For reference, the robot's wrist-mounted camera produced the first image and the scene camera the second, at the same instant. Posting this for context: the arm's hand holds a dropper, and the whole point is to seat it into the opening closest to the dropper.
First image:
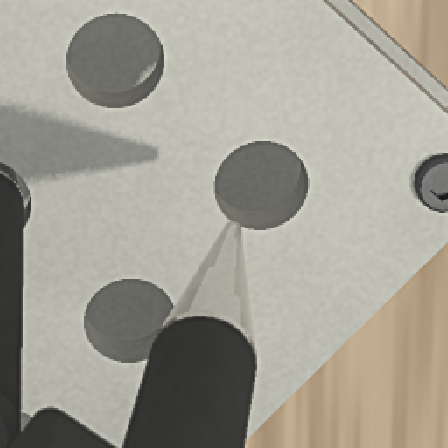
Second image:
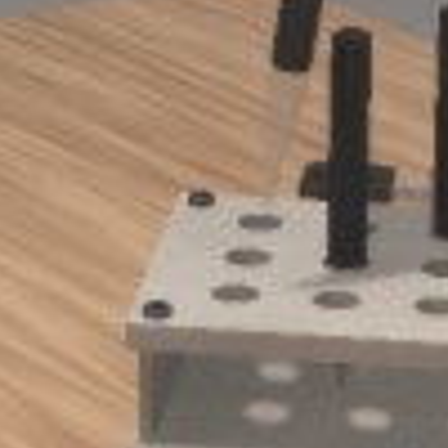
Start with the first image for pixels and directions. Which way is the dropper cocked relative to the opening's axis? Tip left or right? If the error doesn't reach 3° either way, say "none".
Right

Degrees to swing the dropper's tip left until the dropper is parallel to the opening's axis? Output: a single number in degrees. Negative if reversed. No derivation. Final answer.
10

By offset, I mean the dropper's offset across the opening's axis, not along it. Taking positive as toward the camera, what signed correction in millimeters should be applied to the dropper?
-4.4 mm

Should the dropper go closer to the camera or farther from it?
Farther

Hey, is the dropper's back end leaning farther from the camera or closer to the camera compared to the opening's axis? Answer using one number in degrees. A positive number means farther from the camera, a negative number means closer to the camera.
-3

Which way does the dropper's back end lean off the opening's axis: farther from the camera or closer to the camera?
Closer
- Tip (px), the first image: (232, 229)
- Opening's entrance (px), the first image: (261, 186)
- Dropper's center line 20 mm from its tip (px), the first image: (213, 318)
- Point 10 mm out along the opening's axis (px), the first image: (274, 220)
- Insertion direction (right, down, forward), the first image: [-0.07, -0.37, 0.93]
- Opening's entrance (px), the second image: (235, 293)
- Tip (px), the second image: (266, 203)
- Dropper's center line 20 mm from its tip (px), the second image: (283, 107)
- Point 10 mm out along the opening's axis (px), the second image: (236, 247)
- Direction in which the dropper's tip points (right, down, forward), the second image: [-0.16, 0.96, 0.21]
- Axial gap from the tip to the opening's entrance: 19.5 mm
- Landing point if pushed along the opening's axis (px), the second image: (264, 293)
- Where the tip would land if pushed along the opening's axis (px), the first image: (212, 160)

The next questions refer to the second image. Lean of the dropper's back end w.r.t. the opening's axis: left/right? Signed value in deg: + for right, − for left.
9

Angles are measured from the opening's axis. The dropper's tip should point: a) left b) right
b
